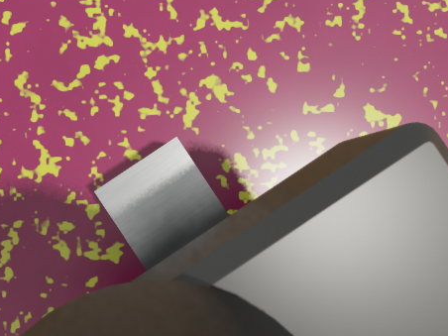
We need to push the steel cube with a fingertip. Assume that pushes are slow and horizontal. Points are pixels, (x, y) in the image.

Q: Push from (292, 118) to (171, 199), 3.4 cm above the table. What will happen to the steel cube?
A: It slides along with almost no turn.
